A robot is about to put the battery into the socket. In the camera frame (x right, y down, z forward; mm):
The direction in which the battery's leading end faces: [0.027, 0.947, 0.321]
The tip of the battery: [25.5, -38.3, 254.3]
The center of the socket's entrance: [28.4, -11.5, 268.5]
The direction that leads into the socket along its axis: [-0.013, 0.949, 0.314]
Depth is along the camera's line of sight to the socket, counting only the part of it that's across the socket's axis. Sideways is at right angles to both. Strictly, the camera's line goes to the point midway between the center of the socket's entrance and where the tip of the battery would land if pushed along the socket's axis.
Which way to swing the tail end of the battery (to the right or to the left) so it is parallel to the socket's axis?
right
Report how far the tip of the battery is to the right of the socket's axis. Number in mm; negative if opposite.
-2.7
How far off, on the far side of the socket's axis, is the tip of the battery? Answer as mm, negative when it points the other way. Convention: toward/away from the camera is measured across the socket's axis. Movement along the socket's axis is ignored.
-5.4
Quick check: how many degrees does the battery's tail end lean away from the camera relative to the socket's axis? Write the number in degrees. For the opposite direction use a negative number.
-1
